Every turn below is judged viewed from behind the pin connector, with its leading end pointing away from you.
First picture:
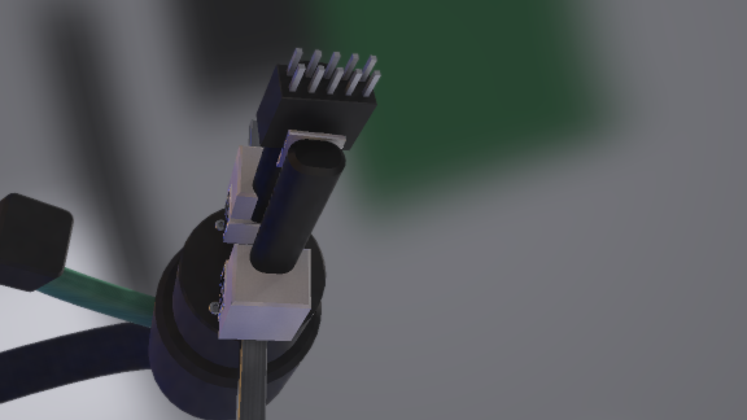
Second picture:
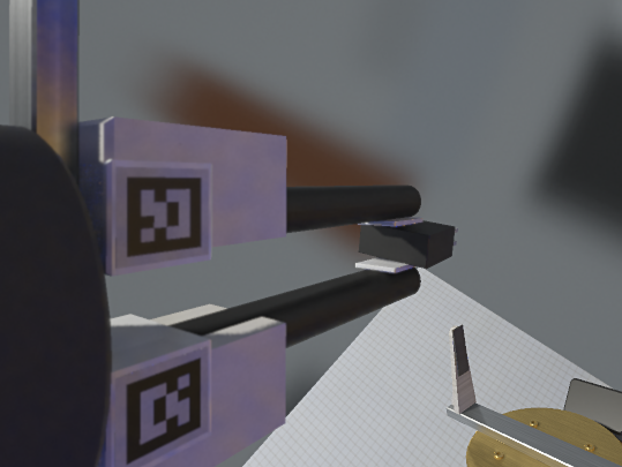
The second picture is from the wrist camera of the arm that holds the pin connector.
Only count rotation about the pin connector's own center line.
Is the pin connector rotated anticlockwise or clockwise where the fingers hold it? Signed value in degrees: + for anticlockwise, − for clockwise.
-7
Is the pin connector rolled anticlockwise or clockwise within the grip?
clockwise
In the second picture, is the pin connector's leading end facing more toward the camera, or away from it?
away
